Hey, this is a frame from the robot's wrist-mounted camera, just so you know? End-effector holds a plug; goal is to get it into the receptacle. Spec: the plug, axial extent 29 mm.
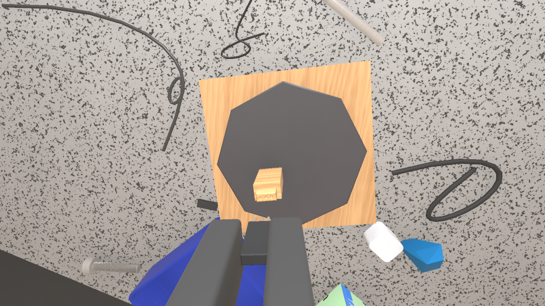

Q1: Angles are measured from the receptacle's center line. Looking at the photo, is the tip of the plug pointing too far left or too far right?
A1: It's pointing too far left.
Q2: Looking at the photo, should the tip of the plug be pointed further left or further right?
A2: It should be pointed further right.
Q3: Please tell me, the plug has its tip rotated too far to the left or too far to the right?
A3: Too far to the left.
